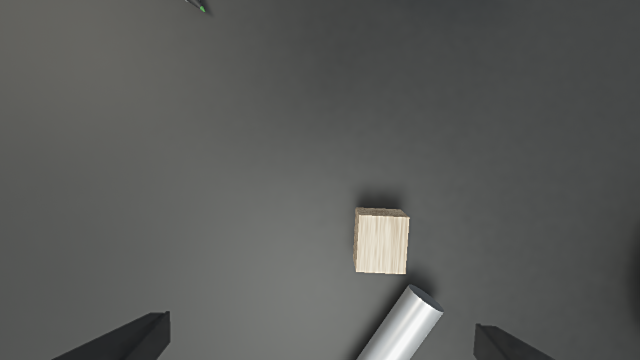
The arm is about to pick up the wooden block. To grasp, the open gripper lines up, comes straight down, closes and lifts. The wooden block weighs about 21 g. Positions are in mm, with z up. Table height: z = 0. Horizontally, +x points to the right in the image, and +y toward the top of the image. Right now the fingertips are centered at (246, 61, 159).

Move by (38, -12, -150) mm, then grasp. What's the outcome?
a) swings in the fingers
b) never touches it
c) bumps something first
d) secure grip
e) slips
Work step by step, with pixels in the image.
Open fingertips: (318, 231) and (436, 235)
Their height above the table: 8 mm
Way in: clear.
The fingers overlap it by 19 mm from their tips.
Width at the pads: 32 mm
Once gripped, the pads press on it head-on.
Weight: about 21 g
Center of mass: (379, 239), 3 mm horizontally from the middle of where it's gripped
The pads can hold that.
Answer: d
